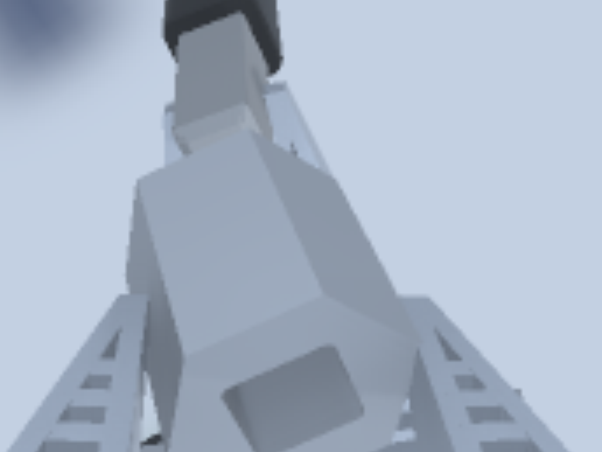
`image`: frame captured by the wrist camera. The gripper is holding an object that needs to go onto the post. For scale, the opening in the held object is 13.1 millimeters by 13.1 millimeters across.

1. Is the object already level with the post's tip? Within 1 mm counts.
No
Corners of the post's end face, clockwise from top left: (179, 140), (242, 117), (268, 170), (206, 192)
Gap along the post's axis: 25.7 mm
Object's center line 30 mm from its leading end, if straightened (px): (231, 391)
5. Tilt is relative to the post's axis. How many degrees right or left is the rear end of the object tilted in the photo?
12° right.
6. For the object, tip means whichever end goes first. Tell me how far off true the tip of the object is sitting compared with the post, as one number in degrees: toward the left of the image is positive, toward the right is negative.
12°
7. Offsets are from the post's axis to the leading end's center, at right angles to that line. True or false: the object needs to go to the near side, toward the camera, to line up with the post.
False
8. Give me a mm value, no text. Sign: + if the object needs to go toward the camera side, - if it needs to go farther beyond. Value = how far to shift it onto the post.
-5.6
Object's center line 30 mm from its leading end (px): (288, 385)
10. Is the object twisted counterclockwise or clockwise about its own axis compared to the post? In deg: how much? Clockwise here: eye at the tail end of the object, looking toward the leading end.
Clockwise, 1°
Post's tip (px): (224, 155)
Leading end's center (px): (229, 227)
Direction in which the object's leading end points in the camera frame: [-0.17, -0.53, 0.83]
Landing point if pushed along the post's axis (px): (228, 124)
